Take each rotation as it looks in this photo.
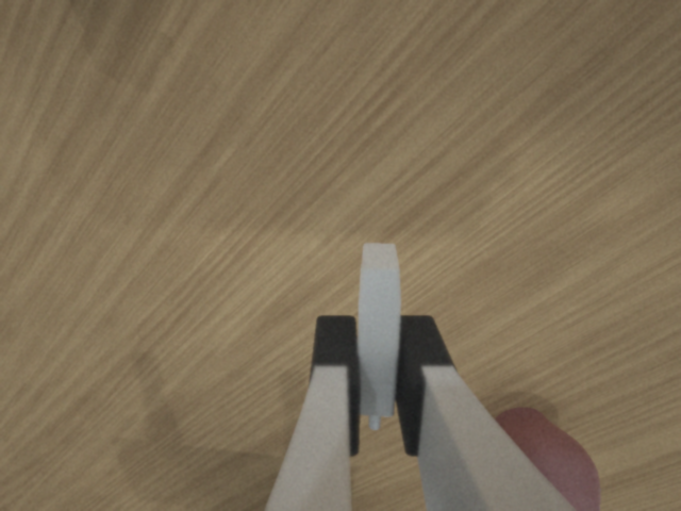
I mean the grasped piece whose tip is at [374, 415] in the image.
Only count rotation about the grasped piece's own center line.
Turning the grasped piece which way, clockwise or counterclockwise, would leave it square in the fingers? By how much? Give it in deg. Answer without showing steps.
counterclockwise, 4.4 degrees
